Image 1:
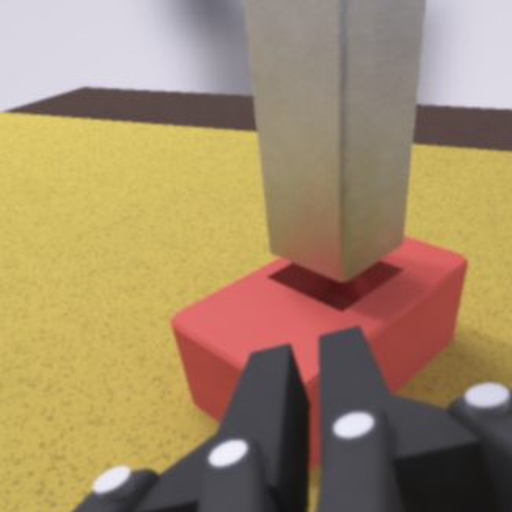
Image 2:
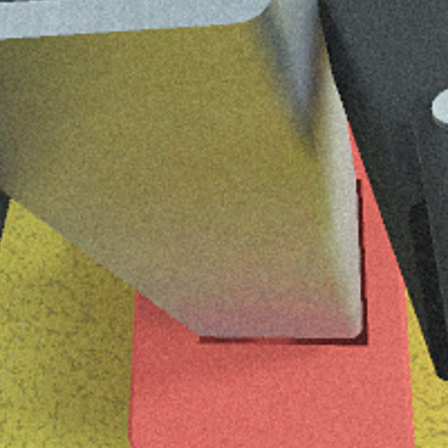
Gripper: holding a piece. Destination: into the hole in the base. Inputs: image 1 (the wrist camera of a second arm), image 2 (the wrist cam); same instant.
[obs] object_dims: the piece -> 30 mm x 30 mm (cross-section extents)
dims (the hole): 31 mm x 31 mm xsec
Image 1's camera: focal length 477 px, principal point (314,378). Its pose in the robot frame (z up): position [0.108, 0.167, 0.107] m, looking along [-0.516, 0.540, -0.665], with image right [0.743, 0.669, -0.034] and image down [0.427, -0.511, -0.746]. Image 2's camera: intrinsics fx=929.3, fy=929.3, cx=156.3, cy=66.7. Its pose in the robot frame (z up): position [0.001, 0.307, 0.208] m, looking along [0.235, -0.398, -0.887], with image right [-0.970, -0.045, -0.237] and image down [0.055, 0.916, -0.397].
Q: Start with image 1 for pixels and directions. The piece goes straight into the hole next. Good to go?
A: Yes. It's lined up and straight, so slide it straight in.
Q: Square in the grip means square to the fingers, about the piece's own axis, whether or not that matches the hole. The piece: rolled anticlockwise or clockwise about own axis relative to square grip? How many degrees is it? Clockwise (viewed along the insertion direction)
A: Clockwise, 12°
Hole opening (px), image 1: (335,273)
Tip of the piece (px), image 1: (336,247)
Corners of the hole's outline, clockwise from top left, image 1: (265,277), (329,241), (404,269), (342,312)
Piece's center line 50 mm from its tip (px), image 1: (335,48)
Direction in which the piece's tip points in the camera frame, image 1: [0.04, 0.75, 0.67]
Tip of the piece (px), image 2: (274,251)
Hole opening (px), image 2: (281,259)
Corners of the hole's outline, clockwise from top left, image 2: (202,182), (361,178), (368,346), (198,343)
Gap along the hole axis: 8.7 mm
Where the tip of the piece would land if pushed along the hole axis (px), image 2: (279,261)
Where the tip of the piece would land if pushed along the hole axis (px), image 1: (336,273)
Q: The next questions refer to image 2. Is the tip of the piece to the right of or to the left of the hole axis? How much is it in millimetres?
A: Left, 0.3 mm
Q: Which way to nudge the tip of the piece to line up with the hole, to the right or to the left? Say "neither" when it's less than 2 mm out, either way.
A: neither
